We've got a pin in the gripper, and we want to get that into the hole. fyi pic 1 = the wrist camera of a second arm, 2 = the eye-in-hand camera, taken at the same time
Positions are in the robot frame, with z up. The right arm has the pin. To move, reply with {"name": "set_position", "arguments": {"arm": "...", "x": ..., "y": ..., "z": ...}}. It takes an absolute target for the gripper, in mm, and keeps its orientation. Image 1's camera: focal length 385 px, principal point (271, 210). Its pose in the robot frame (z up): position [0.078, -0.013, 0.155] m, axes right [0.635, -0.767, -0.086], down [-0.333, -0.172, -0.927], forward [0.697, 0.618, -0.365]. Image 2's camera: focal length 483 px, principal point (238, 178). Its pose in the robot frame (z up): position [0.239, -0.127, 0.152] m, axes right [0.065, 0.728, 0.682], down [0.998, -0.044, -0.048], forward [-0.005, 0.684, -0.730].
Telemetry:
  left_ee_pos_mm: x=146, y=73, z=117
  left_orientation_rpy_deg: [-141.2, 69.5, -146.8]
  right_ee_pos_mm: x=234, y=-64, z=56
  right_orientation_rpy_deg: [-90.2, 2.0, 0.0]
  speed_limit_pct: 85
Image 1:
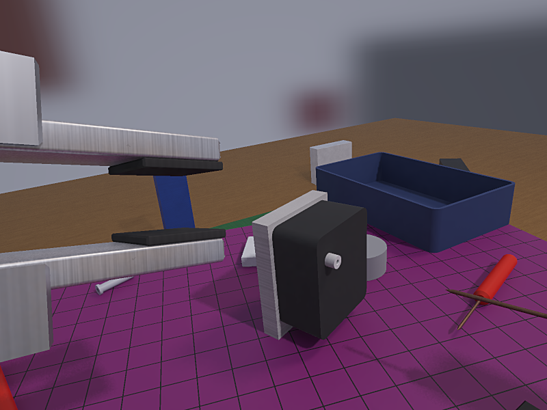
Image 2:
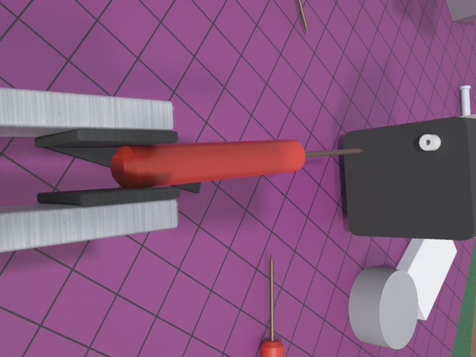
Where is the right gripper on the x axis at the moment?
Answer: 234 mm
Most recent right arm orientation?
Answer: [-90.2, 2.0, 0.0]
